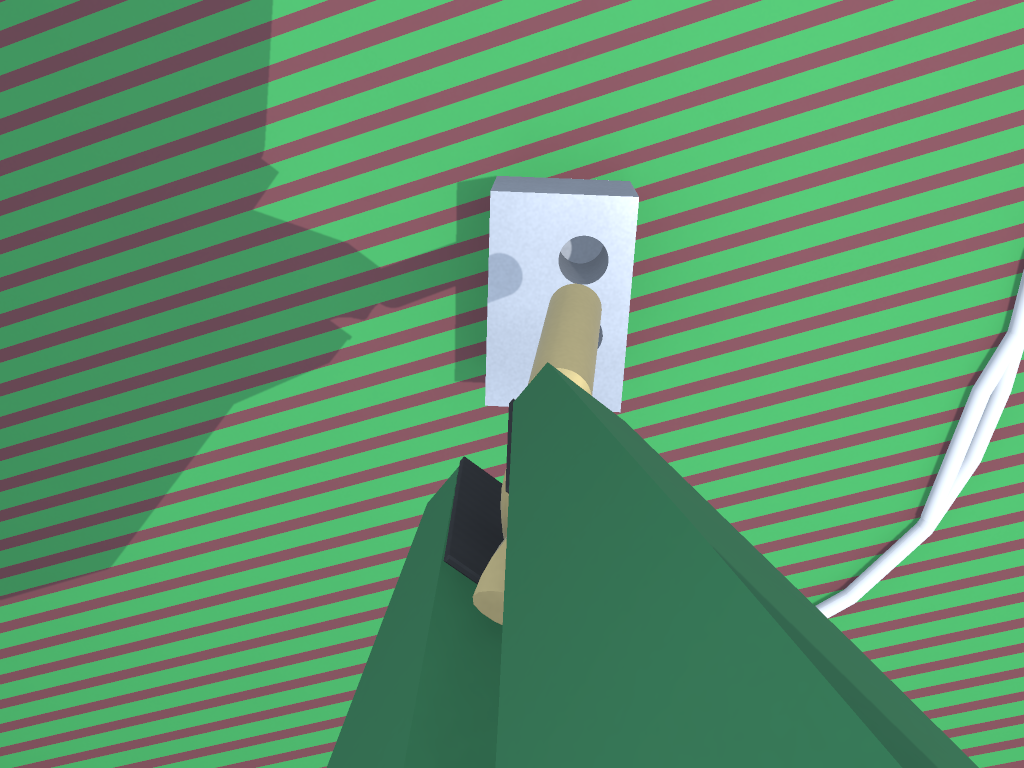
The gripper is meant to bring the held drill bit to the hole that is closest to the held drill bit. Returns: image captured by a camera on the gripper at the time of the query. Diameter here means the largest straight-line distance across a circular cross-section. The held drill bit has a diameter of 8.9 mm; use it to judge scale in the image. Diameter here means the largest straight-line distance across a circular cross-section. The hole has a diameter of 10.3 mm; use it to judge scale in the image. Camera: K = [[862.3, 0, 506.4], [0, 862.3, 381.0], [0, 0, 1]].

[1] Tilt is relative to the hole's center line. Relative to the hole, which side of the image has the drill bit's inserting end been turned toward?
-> Right
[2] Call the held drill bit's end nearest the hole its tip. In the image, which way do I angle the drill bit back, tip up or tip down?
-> Tip down
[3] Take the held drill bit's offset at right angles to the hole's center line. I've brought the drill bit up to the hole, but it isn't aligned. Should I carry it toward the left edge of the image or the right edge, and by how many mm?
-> The right edge, 2.5 mm
